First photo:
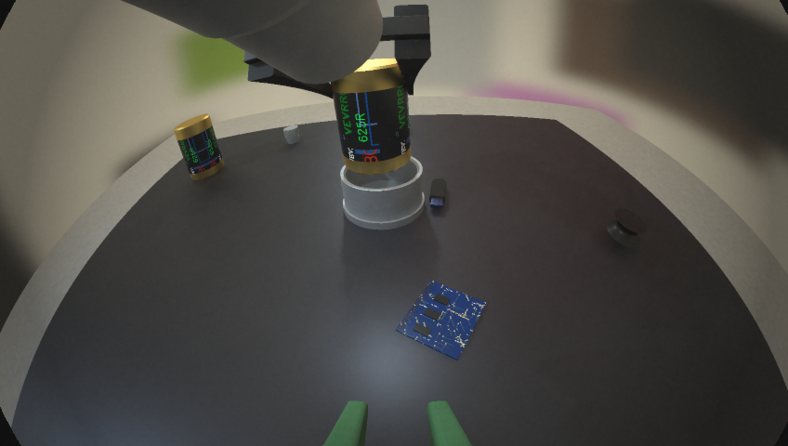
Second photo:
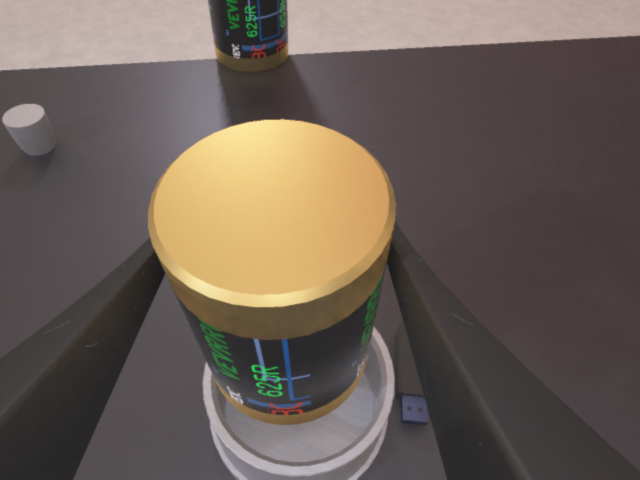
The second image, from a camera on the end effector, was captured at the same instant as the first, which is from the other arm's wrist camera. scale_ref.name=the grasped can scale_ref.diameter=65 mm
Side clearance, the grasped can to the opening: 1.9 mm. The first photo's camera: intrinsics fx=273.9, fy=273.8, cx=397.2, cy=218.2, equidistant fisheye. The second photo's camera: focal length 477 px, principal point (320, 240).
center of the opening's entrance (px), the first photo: (381, 168)
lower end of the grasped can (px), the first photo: (377, 159)
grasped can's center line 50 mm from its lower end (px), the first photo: (372, 110)
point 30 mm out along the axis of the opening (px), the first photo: (379, 139)
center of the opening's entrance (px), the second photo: (299, 372)
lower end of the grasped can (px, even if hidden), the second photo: (289, 346)
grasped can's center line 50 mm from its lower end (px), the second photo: (282, 282)
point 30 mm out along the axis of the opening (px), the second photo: (299, 338)
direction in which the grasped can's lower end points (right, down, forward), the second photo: [0.00, 0.61, 0.80]
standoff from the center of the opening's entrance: 6 mm
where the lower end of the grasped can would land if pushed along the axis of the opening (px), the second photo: (289, 352)
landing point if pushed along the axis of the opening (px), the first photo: (378, 164)

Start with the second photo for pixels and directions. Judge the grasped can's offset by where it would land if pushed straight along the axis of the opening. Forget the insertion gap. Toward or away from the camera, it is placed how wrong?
Too far away from the camera

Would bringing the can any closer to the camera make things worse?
No

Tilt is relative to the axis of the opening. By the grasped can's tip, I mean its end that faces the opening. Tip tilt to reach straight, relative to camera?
2° toward the camera.

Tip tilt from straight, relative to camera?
2° away from the camera.

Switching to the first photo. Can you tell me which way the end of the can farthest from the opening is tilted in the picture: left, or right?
Left

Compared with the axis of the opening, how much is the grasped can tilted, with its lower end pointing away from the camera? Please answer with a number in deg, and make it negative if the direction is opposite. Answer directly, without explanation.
1

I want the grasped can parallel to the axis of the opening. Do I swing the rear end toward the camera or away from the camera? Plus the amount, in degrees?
away, 1°
